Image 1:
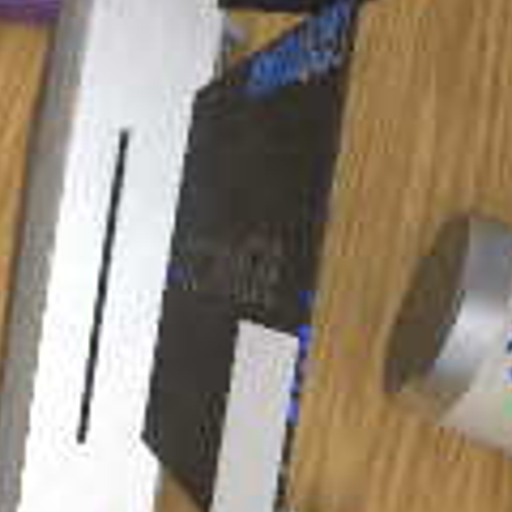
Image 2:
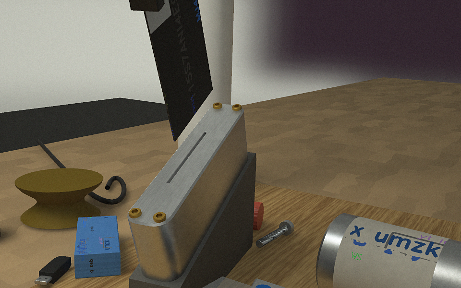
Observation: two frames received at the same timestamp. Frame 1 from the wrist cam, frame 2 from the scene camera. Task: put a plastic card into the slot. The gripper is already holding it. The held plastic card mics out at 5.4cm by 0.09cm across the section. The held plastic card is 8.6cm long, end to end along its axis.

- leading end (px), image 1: x=169, y=266
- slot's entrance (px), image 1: x=102, y=284
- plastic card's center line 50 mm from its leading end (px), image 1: x=233, y=275
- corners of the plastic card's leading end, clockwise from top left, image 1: x=192, y=101, x=198, y=102, x=147, y=431, x=141, y=431
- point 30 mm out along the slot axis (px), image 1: x=126, y=278
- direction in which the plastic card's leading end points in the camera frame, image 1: [-0.24, -0.01, 0.97]
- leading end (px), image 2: x=194, y=113
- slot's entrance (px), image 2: x=188, y=155
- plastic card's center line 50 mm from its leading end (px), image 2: x=178, y=29
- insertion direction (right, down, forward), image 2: [0.09, 0.84, 0.53]
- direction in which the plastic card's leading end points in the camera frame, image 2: [0.13, 0.81, 0.57]
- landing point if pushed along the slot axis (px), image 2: x=200, y=154
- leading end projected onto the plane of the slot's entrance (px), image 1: x=143, y=272
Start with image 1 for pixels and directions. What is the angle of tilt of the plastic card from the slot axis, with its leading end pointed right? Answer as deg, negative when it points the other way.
1
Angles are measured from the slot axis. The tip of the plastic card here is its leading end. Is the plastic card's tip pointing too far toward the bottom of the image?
No
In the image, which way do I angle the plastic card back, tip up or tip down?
Tip down
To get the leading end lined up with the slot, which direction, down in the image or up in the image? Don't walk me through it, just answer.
down
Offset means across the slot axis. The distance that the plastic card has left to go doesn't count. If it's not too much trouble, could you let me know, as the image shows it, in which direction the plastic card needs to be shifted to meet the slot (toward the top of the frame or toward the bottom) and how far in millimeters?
Toward the bottom of the frame, 2.1 mm
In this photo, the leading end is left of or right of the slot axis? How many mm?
right, 7.0 mm
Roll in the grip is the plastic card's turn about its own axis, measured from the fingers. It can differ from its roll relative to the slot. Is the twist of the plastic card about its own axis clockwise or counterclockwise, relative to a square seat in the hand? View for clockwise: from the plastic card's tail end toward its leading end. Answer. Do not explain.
clockwise
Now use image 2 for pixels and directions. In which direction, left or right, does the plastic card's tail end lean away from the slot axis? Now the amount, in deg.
left, 3 deg
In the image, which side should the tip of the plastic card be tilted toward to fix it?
Left
